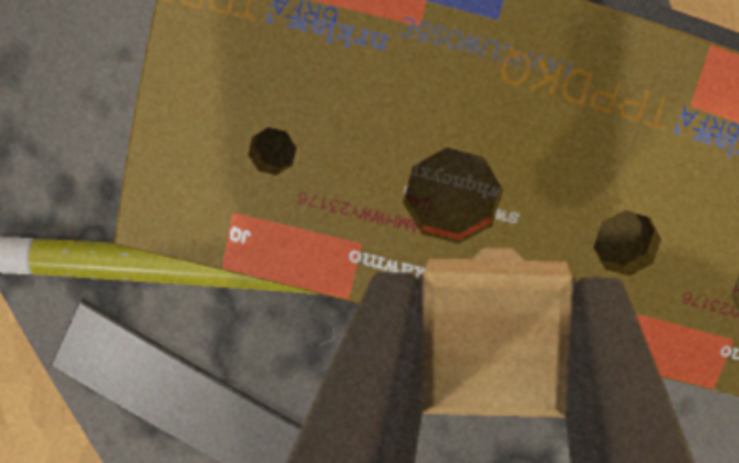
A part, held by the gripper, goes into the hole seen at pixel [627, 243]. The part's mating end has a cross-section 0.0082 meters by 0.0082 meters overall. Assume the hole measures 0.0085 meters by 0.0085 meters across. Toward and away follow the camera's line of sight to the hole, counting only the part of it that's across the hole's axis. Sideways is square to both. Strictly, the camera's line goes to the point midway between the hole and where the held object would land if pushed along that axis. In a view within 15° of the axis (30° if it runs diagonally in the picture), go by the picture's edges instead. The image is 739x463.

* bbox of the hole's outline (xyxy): [594, 211, 660, 275]
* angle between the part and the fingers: 13 degrees
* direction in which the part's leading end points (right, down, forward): [0.01, -0.26, 0.96]
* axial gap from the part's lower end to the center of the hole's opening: 14.5 mm
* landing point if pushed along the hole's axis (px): (491, 245)
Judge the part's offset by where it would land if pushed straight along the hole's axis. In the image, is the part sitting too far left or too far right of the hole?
Left
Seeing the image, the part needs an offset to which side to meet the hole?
The right
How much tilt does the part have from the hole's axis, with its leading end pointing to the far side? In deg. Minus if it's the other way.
10
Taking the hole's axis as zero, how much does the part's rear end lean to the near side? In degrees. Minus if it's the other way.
10
